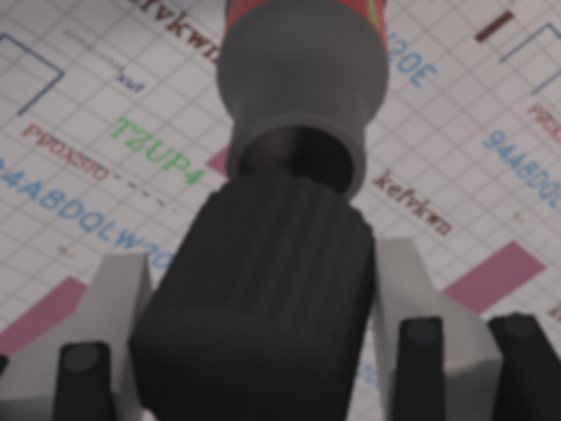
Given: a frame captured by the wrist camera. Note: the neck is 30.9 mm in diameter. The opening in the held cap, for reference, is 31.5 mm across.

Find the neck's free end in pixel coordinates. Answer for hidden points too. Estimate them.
(296, 171)
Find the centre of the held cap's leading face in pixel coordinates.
(287, 247)
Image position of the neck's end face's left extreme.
(227, 167)
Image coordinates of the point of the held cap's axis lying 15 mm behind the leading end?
(263, 312)
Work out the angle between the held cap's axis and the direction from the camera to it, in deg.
48 degrees
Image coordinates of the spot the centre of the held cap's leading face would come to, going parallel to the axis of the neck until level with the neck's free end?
(295, 152)
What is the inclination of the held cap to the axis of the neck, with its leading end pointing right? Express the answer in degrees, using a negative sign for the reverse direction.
12
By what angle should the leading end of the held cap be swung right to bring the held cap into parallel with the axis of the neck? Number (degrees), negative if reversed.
-12
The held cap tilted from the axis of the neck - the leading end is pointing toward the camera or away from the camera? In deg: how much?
0 degrees
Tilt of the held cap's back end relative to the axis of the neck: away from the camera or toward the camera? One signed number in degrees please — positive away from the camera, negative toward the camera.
0
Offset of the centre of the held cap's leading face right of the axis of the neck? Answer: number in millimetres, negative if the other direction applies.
-0.6
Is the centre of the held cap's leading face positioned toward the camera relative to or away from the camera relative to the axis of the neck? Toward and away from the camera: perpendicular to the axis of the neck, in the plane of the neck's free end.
toward
